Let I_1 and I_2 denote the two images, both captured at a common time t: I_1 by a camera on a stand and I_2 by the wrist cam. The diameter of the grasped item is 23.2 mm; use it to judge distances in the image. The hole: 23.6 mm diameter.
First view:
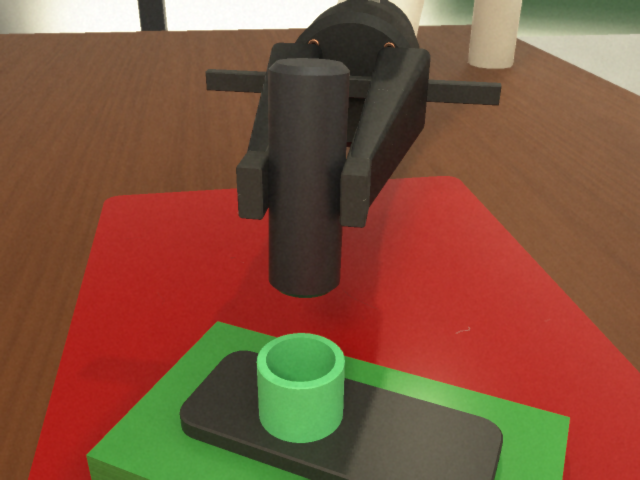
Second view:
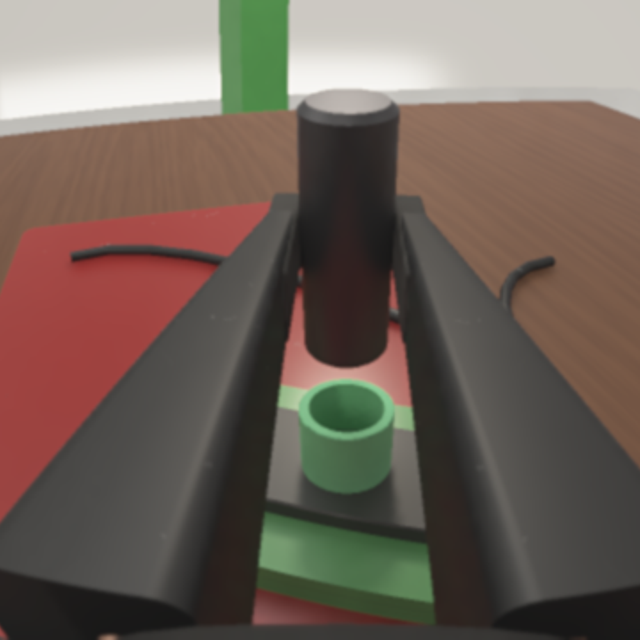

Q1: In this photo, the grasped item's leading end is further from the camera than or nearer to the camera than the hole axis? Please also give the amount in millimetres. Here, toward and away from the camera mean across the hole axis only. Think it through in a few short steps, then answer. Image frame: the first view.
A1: The first view: tip at (304, 284), hole at (300, 358)
The second view: tip at (346, 345), hole at (346, 407)
Let g be the gap along the axis, d the offset away from the first view's camera, and s the offset to the right in the first view
s ≈ 1.2 mm
In the first view it looks 23.7 mm out along the axis: 0.78 g + 0.62 d = 23.7
In the second view it looks 17.1 mm out along the axis: 0.76 g - 0.64 d - 0.12 s = 17.1
Solving: g = 26.6 mm, d = 4.7 mm
Final answer: Further, 4.7 mm
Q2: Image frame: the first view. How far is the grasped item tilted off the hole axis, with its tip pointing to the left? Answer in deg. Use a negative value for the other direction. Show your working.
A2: Tip at (304, 284)
50 mm back along its center line: (307, 132)
If it were straight, that would be at (304, 137)
The difference has a component of 4.0 px to the right
At about 3.43 px/mm, that's 4.0 / 3.43 = 1.2 mm
Its tail end leans asin(1.2 / 50) = 1° that way, so its tip points to the left
Final answer: 1
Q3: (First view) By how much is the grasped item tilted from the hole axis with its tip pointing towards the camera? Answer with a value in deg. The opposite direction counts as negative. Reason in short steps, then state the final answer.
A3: Tip at (304, 284)
50 mm back along its center line: (307, 132)
If it were straight, that would be at (304, 137)
The difference has a component of 5.7 px further from the camera
At about 1.13 px/mm, that's 5.7 / 1.13 = 5.0 mm
Its tail end leans asin(5.0 / 50) = 6° that way, so its tip points nearer to the camera
Final answer: 6
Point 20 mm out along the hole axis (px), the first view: (300, 309)
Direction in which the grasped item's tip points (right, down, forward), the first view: [-0.03, 0.92, 0.38]
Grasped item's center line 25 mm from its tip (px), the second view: (346, 270)
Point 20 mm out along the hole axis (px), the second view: (347, 354)
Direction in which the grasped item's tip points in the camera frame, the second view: [-0.03, 0.88, 0.47]
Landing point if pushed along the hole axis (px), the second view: (345, 417)
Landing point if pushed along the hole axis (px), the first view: (304, 350)
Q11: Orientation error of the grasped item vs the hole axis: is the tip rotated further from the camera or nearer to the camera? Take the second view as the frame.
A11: Further
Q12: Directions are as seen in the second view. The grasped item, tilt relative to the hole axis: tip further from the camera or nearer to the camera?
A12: Further
